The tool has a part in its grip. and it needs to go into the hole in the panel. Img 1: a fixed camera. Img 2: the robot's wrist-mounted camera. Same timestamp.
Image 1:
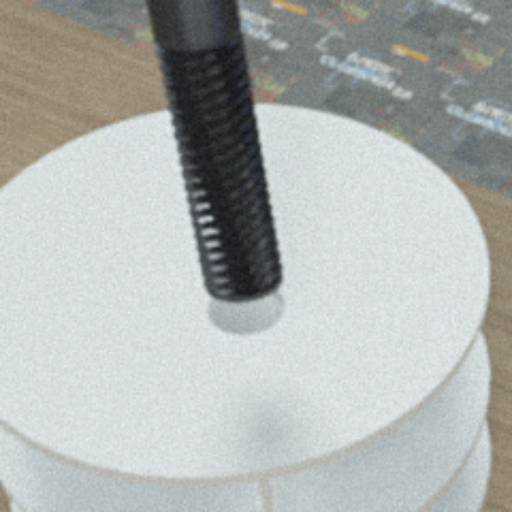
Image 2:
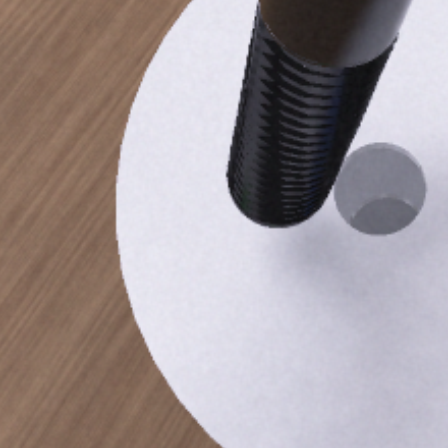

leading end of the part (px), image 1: (244, 284)
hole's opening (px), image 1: (246, 307)
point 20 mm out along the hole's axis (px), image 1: (236, 250)
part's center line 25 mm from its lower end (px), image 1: (227, 190)
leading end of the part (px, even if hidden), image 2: (279, 178)
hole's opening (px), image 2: (379, 187)
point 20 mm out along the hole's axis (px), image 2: (375, 159)
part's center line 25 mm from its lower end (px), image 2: (295, 123)
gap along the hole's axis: 26 mm
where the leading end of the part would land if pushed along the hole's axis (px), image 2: (295, 214)
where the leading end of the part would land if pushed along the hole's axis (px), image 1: (257, 358)
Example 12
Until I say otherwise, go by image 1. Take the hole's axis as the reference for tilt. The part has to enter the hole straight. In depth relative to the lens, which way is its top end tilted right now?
Away from the lens
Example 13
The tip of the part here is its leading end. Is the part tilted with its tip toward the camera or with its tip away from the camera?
It's tilted 15° with its tip toward the camera.
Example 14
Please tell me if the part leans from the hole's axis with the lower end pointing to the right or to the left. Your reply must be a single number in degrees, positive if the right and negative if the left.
1
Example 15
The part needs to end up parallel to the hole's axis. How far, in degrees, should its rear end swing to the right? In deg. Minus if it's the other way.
1
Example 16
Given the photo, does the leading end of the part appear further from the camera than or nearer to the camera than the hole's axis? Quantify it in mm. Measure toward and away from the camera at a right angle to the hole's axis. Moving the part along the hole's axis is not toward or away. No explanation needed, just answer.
nearer, 19 mm
